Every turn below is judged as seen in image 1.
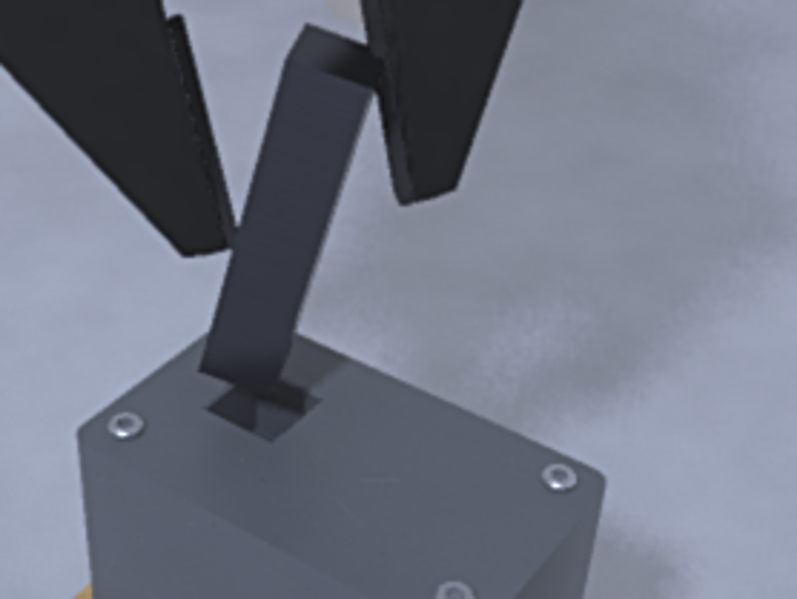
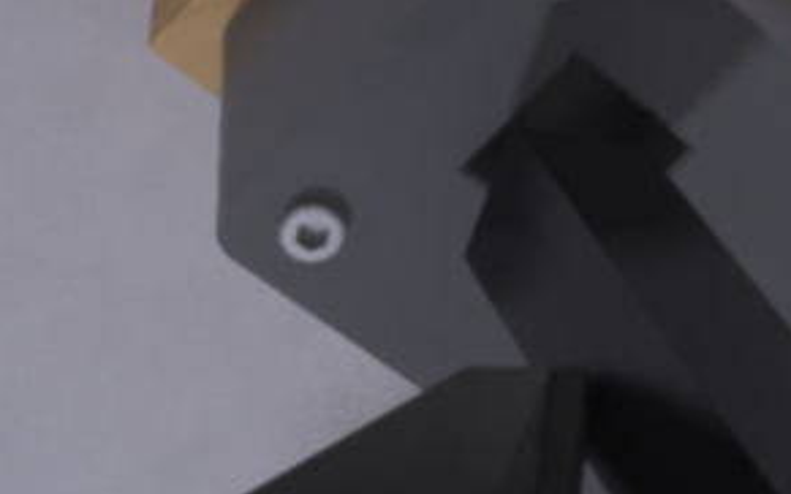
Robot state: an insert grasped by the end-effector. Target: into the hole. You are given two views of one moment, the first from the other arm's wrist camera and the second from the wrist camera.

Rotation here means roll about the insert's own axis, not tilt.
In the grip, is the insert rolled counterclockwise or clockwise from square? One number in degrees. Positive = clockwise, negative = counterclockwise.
25.2
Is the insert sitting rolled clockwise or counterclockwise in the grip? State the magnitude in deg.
25.2° clockwise
